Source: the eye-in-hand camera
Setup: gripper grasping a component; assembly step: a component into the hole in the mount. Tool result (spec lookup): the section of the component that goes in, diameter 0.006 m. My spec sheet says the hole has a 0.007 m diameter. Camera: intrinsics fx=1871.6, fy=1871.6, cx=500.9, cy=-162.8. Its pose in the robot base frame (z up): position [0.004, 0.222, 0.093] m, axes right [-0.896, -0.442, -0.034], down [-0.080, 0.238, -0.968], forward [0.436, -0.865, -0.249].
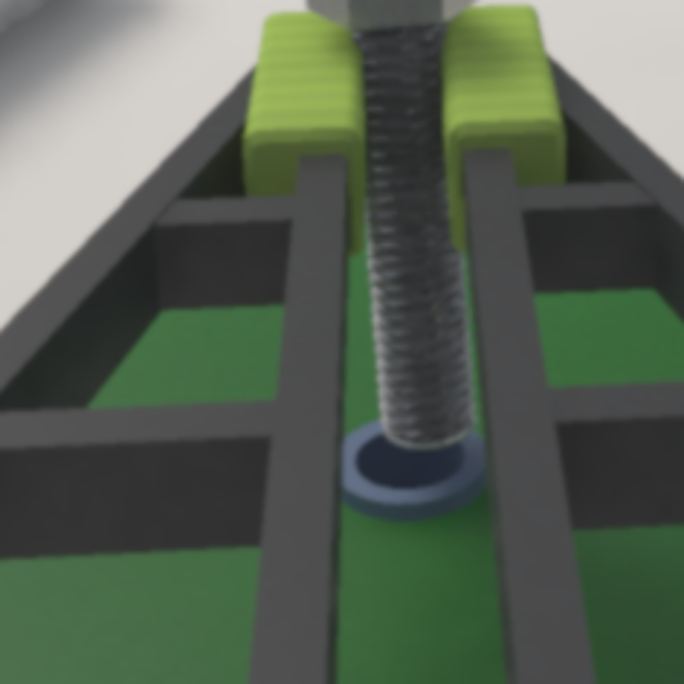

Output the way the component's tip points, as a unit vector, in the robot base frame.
[-0.04, 0.02, -1.00]
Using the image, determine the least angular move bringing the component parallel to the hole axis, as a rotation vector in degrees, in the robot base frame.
[-1, -2, 0]
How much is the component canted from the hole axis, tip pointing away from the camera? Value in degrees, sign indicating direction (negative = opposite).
-2.1
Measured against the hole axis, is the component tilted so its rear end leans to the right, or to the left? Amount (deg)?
1.4 degrees left
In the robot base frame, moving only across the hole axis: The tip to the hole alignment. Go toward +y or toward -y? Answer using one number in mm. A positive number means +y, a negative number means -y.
1
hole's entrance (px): [409, 457]
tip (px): [429, 427]
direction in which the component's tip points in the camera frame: [0.06, 0.97, 0.21]
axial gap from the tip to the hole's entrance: 2 mm
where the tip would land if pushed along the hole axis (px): [430, 450]
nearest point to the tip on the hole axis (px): [408, 434]
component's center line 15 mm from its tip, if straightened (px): [418, 207]
